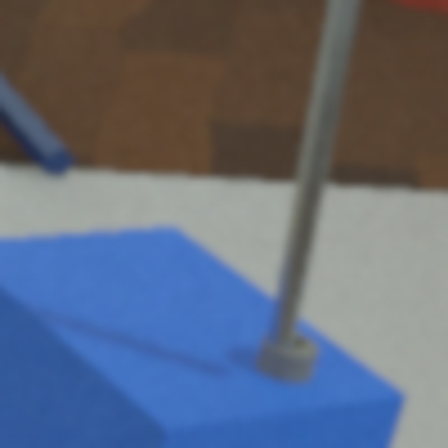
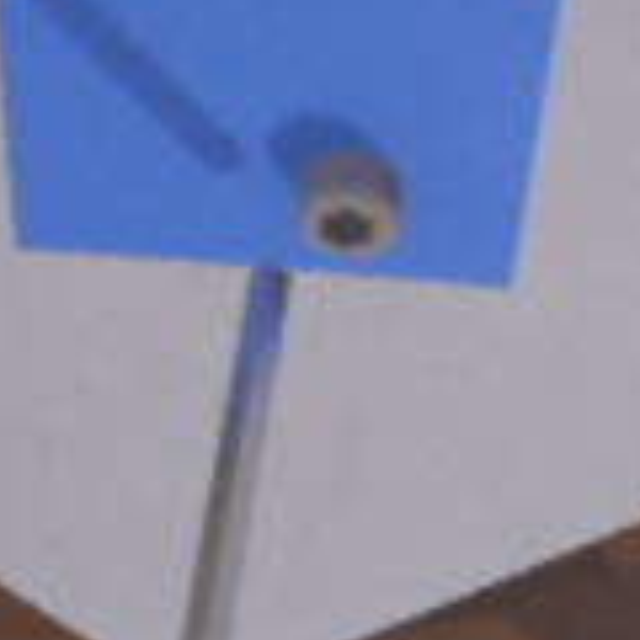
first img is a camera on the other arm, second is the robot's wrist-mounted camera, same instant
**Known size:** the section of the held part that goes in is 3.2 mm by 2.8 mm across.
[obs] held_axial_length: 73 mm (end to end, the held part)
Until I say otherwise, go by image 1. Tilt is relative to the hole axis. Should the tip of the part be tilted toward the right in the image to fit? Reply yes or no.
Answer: no
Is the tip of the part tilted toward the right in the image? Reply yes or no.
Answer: yes
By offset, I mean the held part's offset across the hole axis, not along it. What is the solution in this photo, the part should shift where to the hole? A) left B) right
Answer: B
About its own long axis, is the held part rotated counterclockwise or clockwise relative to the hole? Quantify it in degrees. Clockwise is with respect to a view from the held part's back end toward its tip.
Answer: Hard to tell from this view: somewhere between 13° clockwise and 18° counterclockwise. A closer look or another angle would help.
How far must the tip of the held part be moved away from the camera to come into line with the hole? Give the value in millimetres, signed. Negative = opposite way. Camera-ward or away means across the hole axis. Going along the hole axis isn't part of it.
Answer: 5.7
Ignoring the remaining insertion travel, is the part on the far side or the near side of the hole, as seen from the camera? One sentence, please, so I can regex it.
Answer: It is on the near side.
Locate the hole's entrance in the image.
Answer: (291, 340)
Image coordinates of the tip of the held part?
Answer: (280, 343)
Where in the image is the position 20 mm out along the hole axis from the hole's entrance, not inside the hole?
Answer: (333, 176)
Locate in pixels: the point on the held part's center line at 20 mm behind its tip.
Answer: (313, 173)
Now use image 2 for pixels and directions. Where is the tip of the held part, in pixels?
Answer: (271, 277)
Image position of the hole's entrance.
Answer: (347, 229)
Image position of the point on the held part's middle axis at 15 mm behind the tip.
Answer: (239, 456)
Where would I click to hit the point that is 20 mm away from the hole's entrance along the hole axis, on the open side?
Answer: (327, 478)
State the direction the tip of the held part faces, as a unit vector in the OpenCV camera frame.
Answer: [0.16, -0.83, 0.53]
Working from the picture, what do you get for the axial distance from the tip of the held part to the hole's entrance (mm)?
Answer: 1.8
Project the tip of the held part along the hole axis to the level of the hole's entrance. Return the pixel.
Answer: (273, 257)
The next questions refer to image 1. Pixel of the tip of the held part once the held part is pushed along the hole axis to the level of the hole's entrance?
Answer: (277, 357)
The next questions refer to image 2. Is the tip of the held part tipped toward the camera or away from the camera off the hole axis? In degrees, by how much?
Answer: 1° away
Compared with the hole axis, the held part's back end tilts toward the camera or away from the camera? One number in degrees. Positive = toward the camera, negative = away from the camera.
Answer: 1
